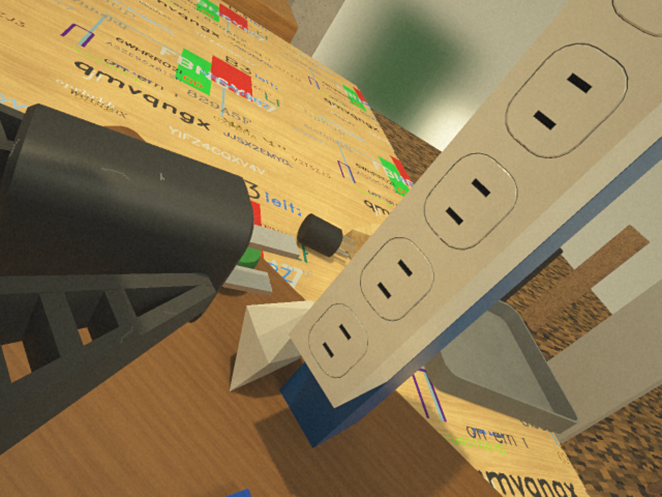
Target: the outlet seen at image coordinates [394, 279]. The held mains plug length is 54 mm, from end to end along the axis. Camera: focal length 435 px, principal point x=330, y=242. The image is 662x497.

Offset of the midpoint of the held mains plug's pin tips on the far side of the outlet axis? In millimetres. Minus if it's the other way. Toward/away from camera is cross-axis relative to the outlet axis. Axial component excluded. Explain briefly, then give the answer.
Tip at x=282, y=266, outlet at x=394, y=279
Gap along the axis ≈ 69.4 mm
Pushed straight in, it lands at x=421, y=253
Its miss has a component of 31.0 px closer to the camera
Scale that way ≈ 2.4 px/mm
Offset = 31.0 / 2.4 = 12.9 mm
Final answer: -12.9
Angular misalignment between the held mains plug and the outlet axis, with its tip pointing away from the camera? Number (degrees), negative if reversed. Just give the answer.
-12
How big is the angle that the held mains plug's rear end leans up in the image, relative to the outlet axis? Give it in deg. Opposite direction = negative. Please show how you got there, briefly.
Tip at x=282, y=266
50 mm back along its center line: x=32, y=205
If it were straight, that would be at x=36, y=289
The difference has a component of 93.1 px up in the image
At about 6.3 px/mm, that's 93.1 / 6.3 = 14.8 mm
Its rear end leans asin(14.8 / 50) = 17° that way, so its tip points down in the image
Final answer: 17
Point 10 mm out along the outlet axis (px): x=379, y=281
